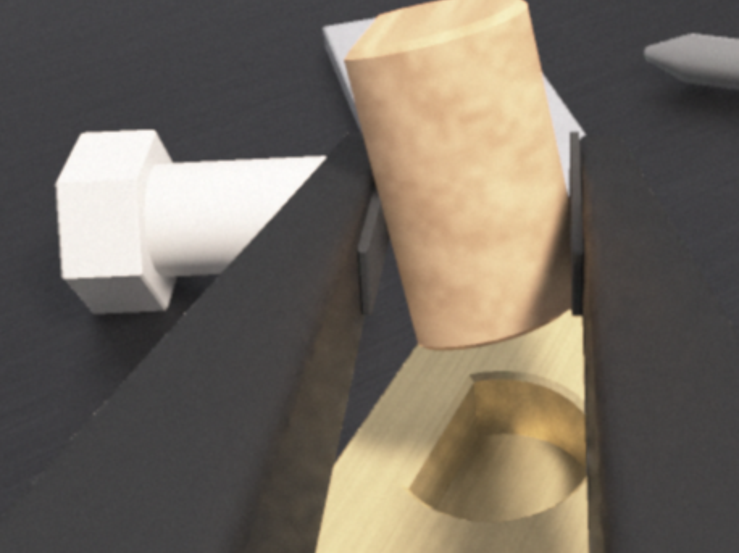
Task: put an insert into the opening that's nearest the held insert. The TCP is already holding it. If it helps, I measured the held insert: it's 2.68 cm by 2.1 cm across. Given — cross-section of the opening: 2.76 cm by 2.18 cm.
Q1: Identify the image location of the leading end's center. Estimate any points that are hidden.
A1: (488, 306)

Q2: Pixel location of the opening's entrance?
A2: (495, 441)

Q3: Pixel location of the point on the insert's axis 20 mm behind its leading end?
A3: (452, 163)

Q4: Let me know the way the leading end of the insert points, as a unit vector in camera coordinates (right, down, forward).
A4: [0.21, 0.93, 0.30]

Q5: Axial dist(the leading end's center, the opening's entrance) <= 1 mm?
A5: No

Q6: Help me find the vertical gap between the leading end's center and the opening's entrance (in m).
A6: 0.0208

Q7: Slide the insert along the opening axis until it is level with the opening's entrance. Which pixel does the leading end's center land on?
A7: (496, 423)

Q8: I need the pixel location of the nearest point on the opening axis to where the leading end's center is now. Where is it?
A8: (486, 323)

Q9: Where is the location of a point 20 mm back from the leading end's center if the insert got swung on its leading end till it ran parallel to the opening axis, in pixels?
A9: (478, 177)

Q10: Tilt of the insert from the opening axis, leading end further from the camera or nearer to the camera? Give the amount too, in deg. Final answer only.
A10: 16.0° nearer

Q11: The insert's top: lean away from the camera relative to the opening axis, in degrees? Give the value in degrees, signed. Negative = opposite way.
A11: +16.0

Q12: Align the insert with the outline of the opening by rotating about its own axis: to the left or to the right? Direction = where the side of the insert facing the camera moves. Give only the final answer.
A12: Left

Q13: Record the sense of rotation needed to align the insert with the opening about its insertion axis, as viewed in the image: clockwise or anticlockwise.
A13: clockwise

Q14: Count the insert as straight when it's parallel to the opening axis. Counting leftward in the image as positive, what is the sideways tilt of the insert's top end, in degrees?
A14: 9.0°

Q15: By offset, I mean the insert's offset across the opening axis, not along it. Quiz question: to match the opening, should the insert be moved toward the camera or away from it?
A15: Toward it

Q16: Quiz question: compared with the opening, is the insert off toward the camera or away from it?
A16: Away from it
